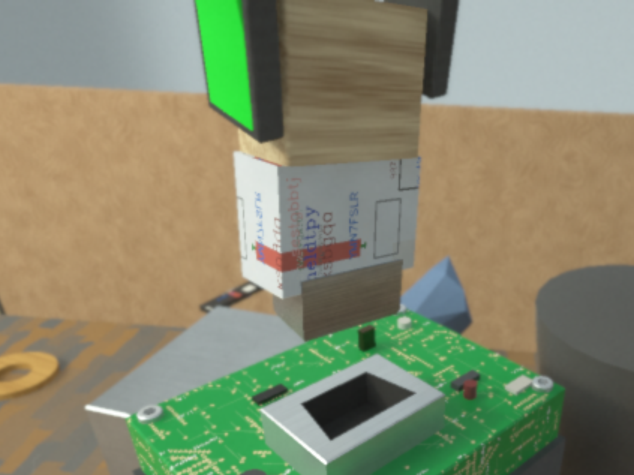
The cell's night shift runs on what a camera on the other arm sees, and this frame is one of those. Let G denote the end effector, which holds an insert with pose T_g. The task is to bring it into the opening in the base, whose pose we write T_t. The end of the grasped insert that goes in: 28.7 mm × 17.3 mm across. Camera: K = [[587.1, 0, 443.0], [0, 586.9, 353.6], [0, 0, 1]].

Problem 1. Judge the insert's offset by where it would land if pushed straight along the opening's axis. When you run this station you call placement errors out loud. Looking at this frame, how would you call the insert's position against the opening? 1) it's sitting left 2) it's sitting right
1
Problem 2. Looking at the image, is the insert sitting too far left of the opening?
Yes
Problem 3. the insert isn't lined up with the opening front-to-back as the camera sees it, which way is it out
forward, toward the camera
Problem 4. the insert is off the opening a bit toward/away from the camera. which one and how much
toward, 2.5 mm
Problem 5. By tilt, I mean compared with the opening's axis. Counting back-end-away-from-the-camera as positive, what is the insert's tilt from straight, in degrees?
4 degrees
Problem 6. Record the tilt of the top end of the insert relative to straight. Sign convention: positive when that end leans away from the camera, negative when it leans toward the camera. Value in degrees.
4°
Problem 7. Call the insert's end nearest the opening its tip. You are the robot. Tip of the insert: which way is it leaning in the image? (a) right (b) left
b
